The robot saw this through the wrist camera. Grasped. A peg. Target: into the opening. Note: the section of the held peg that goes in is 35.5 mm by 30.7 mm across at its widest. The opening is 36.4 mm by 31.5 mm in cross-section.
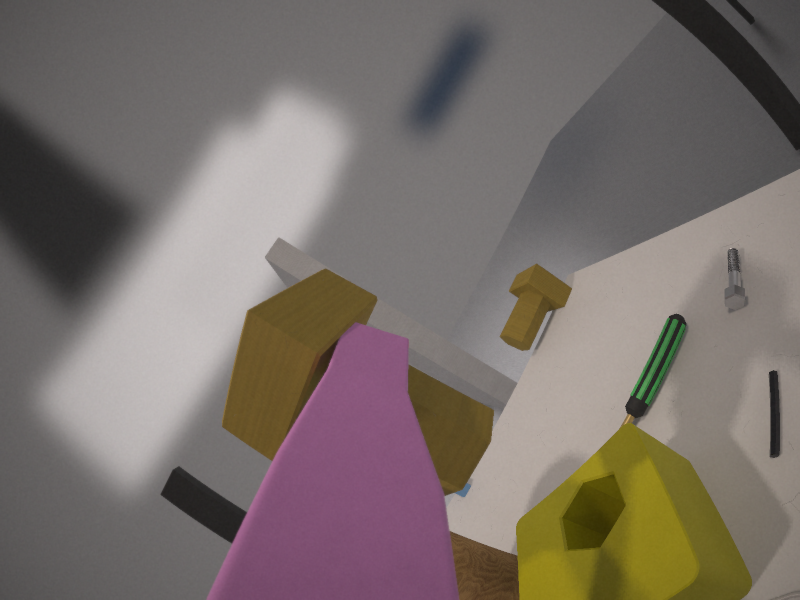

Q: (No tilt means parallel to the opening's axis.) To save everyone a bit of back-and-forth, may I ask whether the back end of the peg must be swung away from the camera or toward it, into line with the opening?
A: Toward
